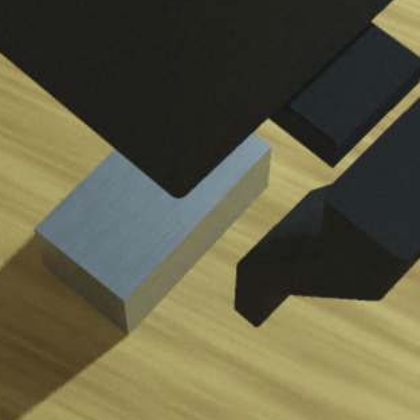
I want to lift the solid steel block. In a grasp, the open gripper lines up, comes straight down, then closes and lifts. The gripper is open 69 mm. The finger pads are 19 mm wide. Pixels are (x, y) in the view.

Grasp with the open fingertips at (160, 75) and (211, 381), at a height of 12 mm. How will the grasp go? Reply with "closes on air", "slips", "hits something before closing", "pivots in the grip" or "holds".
holds
